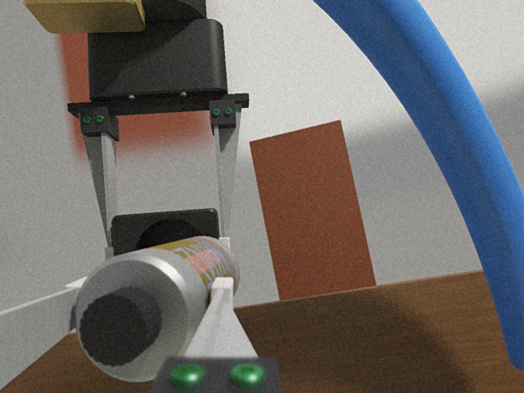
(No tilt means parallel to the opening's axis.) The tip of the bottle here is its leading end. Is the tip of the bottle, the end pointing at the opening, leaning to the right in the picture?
Yes

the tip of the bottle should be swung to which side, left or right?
left

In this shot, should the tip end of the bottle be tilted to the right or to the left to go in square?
It should be tilted to the left.

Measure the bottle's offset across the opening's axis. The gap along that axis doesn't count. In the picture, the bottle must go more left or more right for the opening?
More left

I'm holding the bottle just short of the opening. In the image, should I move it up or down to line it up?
up

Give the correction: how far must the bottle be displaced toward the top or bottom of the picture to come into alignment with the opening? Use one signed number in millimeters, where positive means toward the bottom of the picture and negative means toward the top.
-6.9 mm

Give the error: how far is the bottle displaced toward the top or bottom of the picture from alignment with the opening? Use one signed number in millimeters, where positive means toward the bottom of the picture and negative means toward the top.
+6.9 mm
